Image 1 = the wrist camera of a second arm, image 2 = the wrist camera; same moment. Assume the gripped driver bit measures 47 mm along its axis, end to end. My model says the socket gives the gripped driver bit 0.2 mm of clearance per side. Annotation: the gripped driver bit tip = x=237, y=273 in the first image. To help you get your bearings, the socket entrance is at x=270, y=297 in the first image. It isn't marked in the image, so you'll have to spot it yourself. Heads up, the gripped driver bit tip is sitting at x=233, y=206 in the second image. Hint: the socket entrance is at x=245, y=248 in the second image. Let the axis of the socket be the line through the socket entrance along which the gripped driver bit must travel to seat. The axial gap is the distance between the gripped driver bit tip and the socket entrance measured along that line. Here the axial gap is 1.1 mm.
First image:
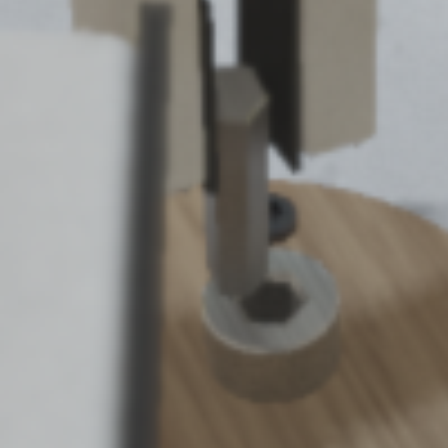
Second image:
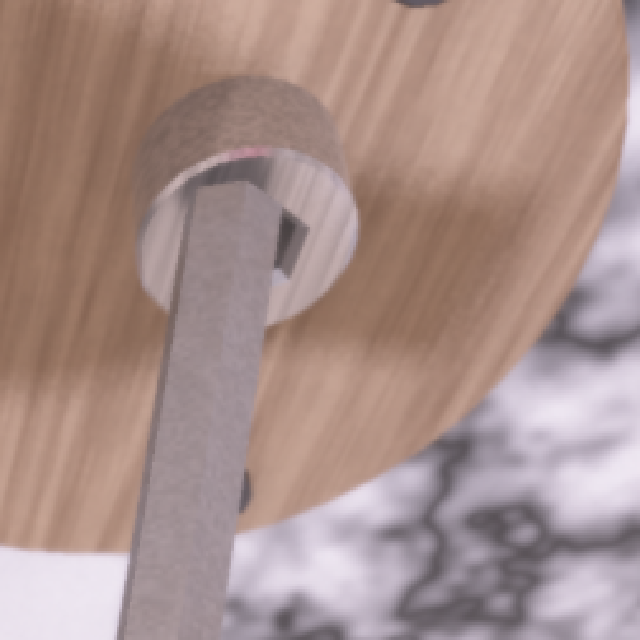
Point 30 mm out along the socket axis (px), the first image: x=254, y=95
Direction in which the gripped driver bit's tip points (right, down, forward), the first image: [-0.05, 0.39, 0.92]
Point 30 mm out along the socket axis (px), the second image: x=291, y=576
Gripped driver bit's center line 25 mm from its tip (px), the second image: x=179, y=555
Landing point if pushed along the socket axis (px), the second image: x=232, y=195
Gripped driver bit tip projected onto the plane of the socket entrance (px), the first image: x=237, y=280
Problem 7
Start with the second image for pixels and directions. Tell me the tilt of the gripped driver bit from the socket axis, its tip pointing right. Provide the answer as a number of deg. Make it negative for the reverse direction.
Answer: 14
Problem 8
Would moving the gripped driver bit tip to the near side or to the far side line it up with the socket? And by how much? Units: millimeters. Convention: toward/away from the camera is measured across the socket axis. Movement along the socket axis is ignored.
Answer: Far side, 4 mm
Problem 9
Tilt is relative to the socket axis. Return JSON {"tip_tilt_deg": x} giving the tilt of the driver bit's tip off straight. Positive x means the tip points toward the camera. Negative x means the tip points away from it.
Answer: {"tip_tilt_deg": 17}
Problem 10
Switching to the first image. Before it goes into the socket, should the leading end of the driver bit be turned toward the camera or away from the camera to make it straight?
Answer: toward
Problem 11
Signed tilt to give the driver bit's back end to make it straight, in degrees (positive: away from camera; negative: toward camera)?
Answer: +22°
